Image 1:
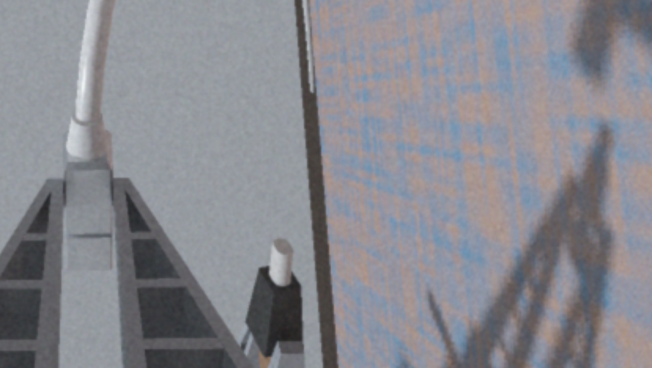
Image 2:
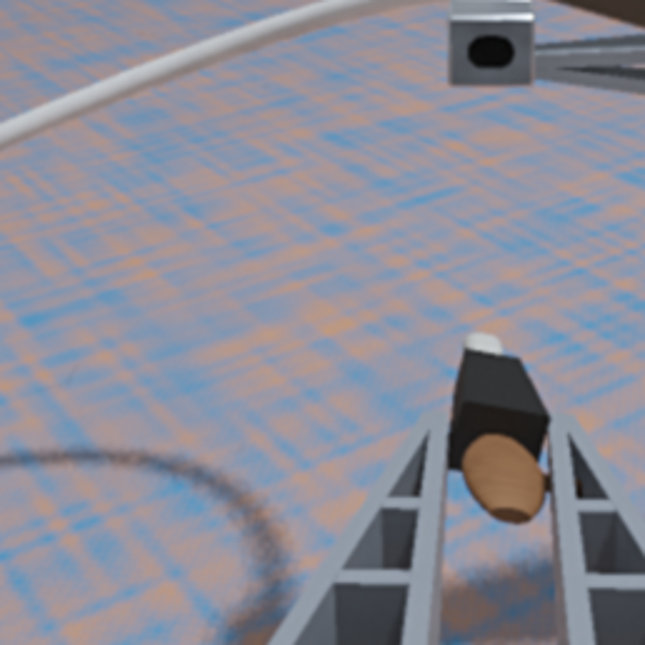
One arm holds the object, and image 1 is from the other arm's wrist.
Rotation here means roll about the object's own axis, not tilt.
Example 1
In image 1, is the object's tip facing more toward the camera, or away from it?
toward

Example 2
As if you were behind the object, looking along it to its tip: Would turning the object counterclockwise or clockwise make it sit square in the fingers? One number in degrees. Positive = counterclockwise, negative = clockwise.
13
